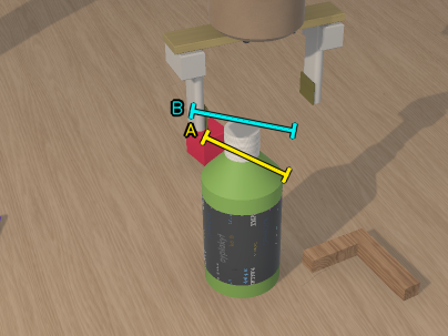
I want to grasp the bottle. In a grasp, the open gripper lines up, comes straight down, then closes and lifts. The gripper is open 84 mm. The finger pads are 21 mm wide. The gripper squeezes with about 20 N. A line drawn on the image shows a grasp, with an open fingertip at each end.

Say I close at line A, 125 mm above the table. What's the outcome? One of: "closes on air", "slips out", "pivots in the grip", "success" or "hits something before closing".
success
